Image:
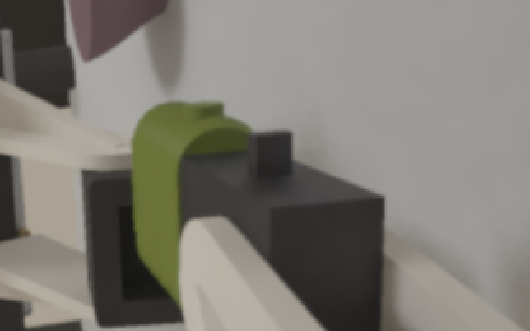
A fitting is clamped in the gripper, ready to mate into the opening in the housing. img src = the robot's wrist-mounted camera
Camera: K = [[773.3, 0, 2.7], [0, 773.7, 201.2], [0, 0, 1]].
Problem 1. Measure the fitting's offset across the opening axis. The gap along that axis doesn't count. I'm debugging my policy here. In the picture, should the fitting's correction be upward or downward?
Downward
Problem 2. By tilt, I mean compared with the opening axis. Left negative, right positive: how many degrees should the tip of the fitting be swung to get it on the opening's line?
6°
